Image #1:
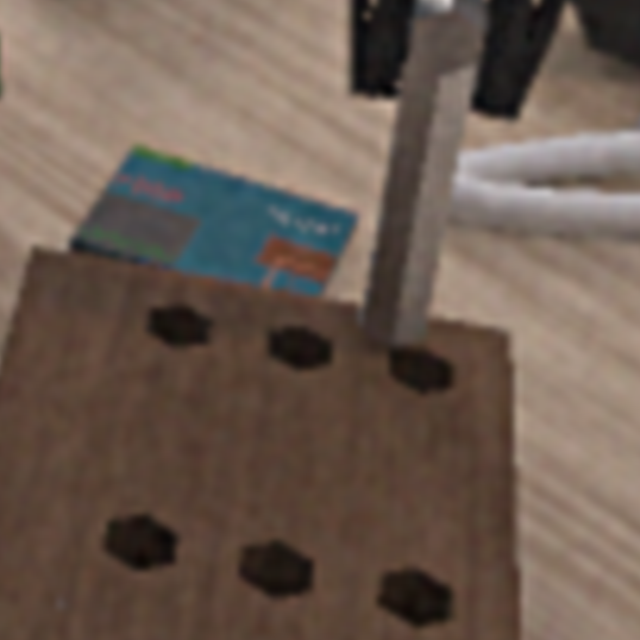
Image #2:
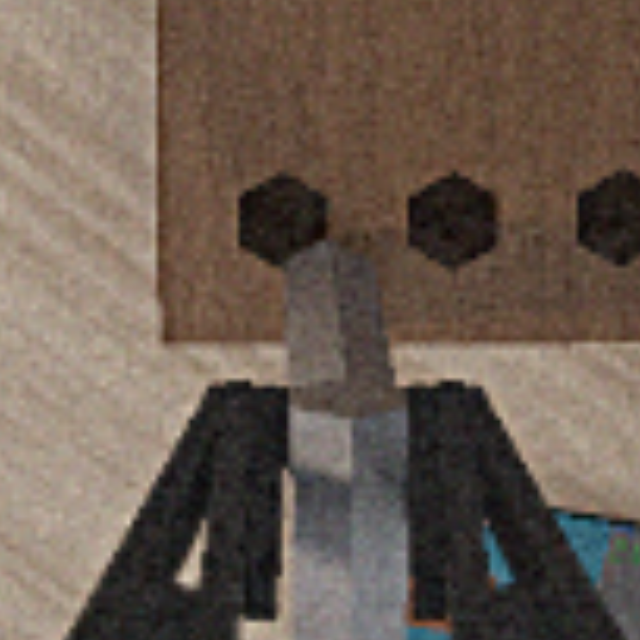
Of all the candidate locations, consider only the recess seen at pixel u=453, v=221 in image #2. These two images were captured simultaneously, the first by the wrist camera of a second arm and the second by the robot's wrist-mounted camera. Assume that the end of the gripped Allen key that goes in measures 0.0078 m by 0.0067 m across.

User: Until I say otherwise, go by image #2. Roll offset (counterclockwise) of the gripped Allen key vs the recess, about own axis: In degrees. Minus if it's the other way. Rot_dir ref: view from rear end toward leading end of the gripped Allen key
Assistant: 0
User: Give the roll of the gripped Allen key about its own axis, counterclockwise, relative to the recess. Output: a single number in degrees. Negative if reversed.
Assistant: 0
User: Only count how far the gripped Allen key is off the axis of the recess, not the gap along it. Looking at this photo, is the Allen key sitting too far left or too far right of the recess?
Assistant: It's sitting too far left.
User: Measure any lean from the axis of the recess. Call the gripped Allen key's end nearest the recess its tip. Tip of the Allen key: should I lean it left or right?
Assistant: Right.
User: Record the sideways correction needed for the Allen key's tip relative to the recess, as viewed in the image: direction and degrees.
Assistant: Right, 2°
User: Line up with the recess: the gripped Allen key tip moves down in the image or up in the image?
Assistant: Up
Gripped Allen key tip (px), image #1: [392, 327]
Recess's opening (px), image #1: [299, 347]
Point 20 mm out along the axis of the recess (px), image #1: [328, 199]
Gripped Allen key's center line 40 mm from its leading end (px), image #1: [448, 14]
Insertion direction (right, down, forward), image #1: [-0.04, 0.84, 0.54]
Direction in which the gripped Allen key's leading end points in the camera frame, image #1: [-0.01, 0.84, 0.54]
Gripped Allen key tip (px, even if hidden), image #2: [328, 284]
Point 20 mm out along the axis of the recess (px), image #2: [468, 291]
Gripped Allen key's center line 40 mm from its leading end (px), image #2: [348, 464]
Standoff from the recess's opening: 1.3 mm
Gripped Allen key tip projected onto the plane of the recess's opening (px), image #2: [328, 280]
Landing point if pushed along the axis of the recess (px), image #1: [390, 336]
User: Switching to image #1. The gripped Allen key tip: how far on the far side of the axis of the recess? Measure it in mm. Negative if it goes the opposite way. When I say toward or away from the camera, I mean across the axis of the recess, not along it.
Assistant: +5.5
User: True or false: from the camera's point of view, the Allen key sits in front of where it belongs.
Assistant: False
